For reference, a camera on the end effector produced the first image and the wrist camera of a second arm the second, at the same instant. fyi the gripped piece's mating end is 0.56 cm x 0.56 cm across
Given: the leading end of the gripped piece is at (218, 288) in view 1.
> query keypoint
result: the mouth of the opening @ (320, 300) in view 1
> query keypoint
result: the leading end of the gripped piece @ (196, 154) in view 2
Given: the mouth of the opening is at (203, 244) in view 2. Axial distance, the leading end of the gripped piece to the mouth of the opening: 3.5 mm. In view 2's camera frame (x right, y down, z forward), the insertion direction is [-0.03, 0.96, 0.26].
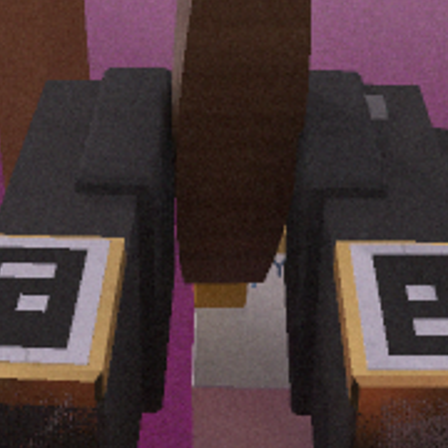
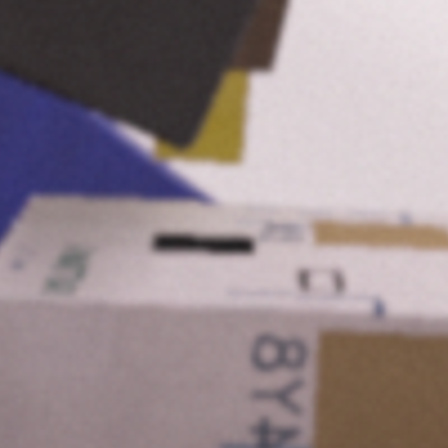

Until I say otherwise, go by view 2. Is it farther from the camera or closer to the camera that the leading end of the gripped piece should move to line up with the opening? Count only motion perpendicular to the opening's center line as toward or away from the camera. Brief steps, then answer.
View 2: tip at (196, 154), opening at (203, 244)
View 1: tip at (218, 288), opening at (320, 300)
Let g be the gap along the axis, d the offset away from view 2's camera, and s the offset to the right in view 2
s ≈ -0.6 mm
In view 2 it looks 5.6 mm out along the axis: 0.98 g + 0.19 d = 5.6
In view 1 it looks -11.4 mm across the axis (right is positive): -0.99 d - 0.17 s = -11.4
Solving: g = 3.5 mm, d = 11.6 mm
Final answer: Closer
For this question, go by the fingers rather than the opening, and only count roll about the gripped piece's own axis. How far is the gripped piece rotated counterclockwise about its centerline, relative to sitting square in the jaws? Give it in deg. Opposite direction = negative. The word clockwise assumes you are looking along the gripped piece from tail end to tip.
5
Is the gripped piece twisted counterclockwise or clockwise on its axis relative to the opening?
Counterclockwise
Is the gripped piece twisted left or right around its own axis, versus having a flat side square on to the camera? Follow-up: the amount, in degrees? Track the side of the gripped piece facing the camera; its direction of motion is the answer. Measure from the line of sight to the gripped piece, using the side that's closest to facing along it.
Right, 3°
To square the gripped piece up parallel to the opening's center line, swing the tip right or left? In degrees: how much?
Right, 3°
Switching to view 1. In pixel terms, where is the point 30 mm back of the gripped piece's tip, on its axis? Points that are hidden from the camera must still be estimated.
(236, 91)
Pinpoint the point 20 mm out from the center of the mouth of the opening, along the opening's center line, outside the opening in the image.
(334, 188)
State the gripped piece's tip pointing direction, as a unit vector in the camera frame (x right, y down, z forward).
[-0.03, 0.70, 0.71]
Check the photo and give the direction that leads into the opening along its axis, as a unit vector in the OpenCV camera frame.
[0.02, 0.67, 0.75]
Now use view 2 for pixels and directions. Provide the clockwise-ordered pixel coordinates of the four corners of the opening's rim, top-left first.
(154, 232), (256, 236), (255, 256), (148, 251)
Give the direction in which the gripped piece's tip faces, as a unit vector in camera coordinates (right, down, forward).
[-0.08, 0.95, 0.31]
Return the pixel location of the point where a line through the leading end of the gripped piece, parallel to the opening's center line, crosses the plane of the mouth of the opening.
(194, 209)
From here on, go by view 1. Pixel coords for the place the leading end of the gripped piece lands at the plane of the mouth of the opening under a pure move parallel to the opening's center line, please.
(218, 305)
